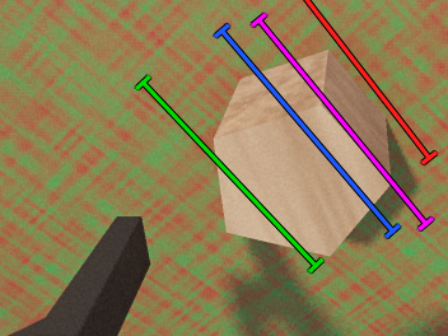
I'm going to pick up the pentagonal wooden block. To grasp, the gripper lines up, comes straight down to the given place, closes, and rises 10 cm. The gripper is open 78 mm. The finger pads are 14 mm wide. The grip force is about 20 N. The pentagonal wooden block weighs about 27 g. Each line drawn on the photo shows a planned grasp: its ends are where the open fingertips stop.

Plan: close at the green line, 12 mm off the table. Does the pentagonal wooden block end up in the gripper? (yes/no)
no
